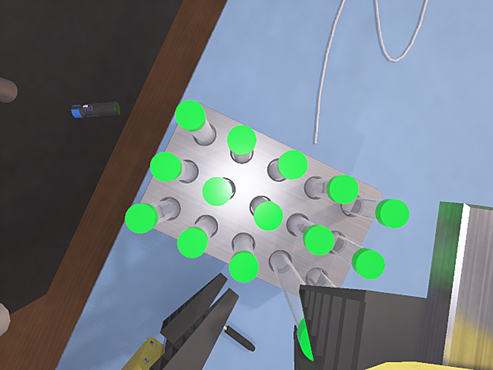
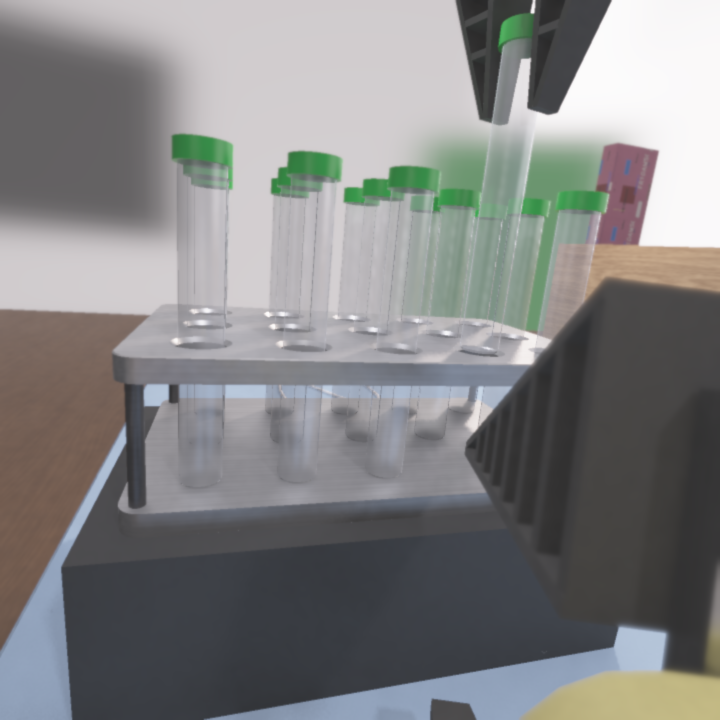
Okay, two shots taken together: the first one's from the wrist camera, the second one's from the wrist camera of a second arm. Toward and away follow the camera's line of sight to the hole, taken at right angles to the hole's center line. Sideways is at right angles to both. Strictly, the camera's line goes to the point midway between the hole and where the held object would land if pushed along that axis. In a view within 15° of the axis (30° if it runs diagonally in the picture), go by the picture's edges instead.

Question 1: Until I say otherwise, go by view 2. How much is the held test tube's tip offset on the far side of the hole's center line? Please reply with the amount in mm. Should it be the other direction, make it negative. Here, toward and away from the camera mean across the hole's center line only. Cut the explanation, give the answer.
-0.2
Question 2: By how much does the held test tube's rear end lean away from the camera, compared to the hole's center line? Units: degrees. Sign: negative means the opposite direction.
1
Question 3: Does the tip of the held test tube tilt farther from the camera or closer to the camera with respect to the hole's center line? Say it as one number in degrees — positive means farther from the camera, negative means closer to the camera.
-1
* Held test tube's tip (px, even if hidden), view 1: (280, 261)
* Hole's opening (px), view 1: (280, 261)
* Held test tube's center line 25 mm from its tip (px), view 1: (285, 272)
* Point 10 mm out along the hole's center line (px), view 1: (282, 265)
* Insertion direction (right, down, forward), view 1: [-0.02, 0.00, 1.00]
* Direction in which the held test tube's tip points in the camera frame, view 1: [-0.03, 0.00, 1.00]
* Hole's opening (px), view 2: (478, 350)
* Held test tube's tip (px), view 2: (478, 350)
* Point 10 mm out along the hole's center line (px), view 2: (482, 323)
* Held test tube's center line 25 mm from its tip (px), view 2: (489, 281)
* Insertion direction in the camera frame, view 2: [-0.09, 0.97, 0.23]
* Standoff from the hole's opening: 0.2 mm
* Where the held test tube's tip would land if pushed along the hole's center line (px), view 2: (478, 350)
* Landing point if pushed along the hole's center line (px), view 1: (280, 261)
